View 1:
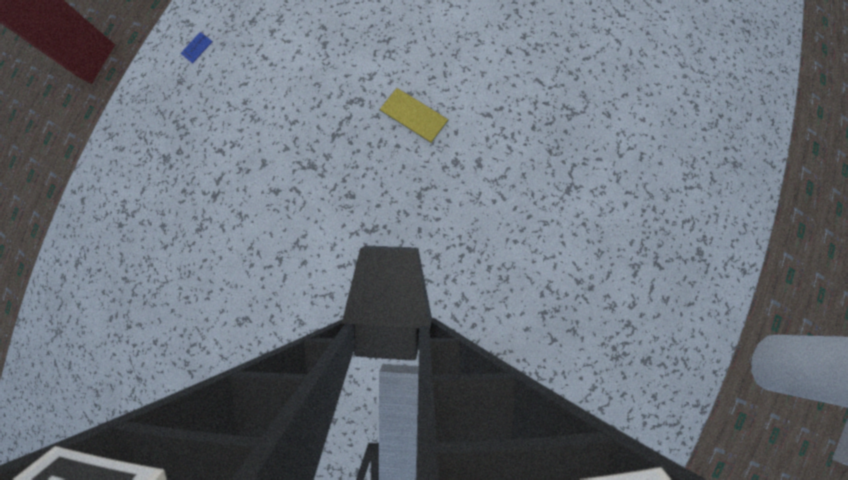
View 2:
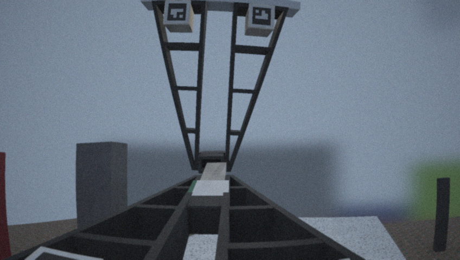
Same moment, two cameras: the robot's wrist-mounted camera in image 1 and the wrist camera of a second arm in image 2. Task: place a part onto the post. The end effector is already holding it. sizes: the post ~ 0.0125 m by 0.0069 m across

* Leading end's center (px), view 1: [387, 352]
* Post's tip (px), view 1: [401, 368]
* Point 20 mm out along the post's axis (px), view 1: [403, 303]
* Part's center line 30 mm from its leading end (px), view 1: [389, 249]
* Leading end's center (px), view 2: [210, 164]
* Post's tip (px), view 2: [216, 167]
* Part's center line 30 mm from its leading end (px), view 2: [213, 155]
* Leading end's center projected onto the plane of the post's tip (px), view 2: [210, 166]
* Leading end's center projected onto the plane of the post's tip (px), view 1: [387, 368]

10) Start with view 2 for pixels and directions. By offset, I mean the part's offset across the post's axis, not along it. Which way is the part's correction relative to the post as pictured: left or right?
Right

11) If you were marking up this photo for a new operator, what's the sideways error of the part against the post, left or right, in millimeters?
Left, 4.2 mm

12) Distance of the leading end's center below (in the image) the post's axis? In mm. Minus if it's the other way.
-0.6

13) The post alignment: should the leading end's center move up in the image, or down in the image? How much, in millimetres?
Down, 0.6 mm

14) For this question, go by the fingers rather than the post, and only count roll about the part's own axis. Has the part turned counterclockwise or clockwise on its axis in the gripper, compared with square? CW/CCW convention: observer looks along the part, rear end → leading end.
Clockwise
